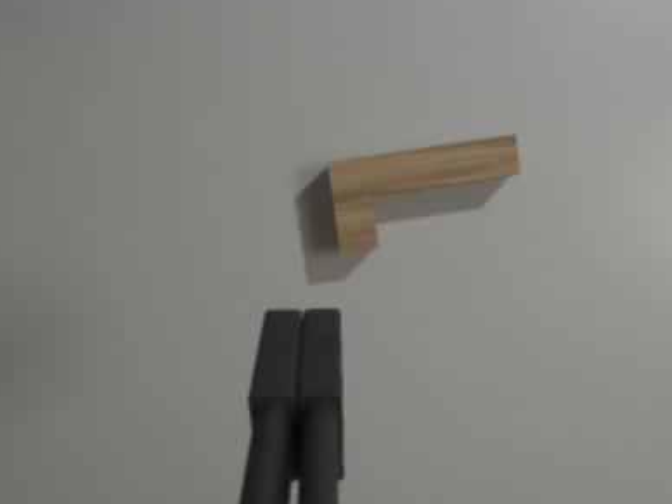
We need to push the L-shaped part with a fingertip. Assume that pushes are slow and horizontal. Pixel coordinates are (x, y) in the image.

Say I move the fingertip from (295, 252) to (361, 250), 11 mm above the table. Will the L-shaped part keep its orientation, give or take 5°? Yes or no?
No
